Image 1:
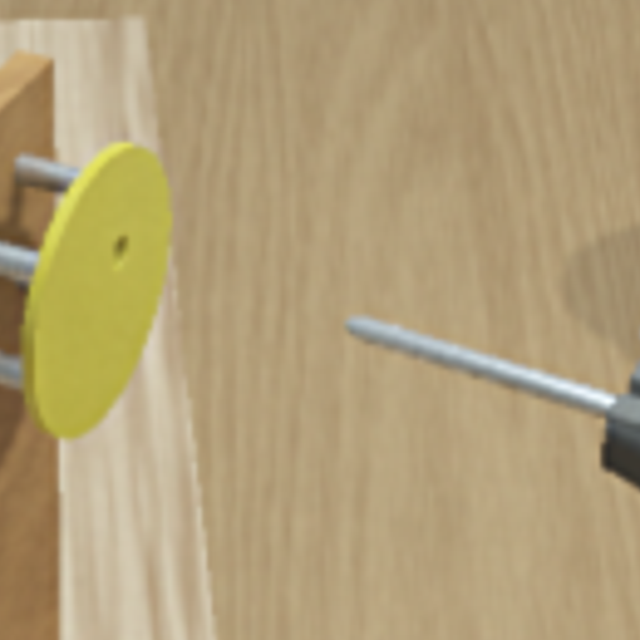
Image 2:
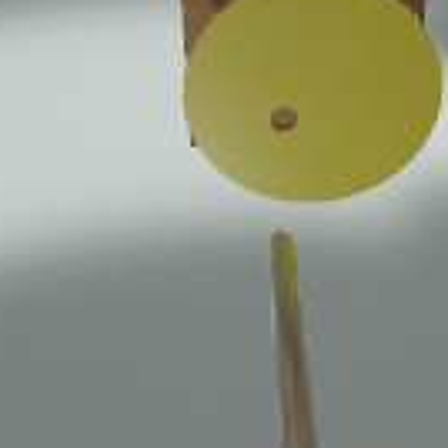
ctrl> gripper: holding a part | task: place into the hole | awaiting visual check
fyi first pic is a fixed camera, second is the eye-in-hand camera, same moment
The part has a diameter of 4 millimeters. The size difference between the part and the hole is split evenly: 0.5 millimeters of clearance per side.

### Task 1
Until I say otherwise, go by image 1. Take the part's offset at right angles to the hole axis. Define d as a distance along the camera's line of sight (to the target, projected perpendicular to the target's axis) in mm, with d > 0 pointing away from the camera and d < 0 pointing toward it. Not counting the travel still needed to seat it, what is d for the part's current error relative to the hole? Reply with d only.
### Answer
4.6
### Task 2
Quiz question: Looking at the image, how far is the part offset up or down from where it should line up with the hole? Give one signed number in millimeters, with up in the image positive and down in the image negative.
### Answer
-1.7 mm
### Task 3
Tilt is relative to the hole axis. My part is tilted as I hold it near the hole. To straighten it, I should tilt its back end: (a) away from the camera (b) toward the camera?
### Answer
b
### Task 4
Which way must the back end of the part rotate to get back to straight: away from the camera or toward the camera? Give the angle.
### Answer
Toward the camera, 2°
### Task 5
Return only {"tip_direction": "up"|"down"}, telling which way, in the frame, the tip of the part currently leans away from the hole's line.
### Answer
{"tip_direction": "up"}
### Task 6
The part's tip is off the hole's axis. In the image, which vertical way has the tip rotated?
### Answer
Up
